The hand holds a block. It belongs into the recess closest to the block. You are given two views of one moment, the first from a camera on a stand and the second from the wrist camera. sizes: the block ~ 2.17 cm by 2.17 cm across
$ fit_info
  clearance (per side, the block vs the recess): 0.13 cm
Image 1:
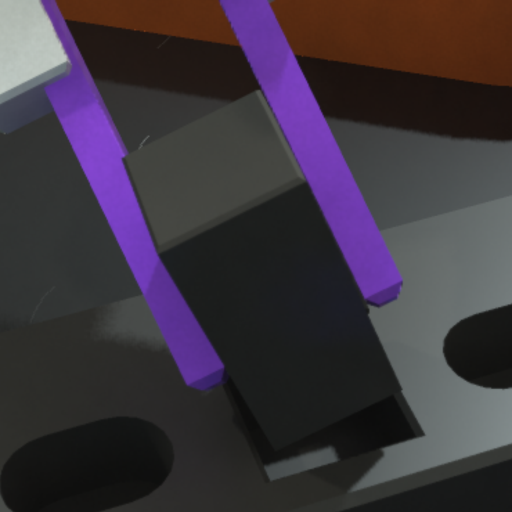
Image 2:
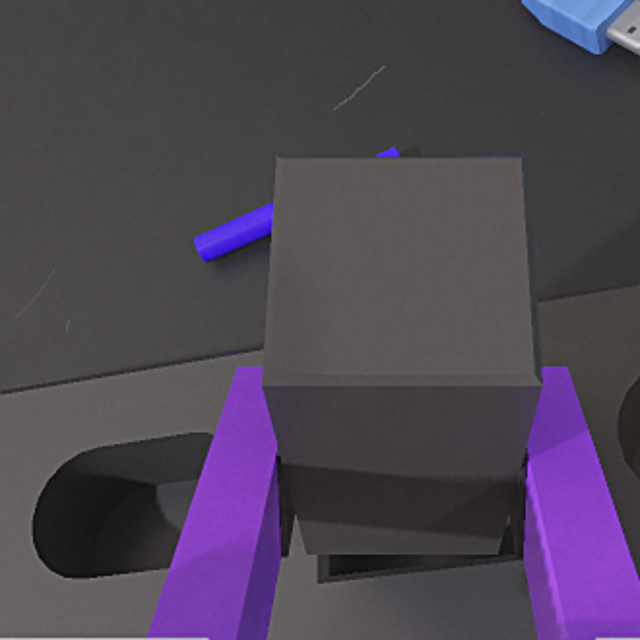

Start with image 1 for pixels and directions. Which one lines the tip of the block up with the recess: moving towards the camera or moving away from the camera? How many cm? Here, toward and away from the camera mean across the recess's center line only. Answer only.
Towards, 0.2 cm

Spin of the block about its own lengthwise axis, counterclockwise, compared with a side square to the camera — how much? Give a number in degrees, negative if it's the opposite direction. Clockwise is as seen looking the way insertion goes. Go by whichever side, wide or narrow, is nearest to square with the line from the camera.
-3

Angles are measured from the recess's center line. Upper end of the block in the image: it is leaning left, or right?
left

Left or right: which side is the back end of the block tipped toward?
Left

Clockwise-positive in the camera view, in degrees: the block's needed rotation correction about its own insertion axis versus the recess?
-2°

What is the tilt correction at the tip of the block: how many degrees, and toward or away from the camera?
4° toward the camera
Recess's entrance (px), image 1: [317, 401]
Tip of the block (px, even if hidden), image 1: [318, 375]
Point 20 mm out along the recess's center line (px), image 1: [312, 310]
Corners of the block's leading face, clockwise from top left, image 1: [243, 360], [356, 306], [398, 391], [279, 448]
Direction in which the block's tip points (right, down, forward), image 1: [0.32, 0.58, 0.75]
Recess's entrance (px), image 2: [418, 465]
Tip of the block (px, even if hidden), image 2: [402, 465]
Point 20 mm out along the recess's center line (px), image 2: [366, 401]
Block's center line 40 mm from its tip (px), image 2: [402, 303]
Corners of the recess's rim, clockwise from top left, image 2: [325, 390], [507, 360], [524, 550], [325, 574]
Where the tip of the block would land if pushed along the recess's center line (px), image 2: [412, 477]
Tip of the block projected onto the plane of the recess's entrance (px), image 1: [319, 393]
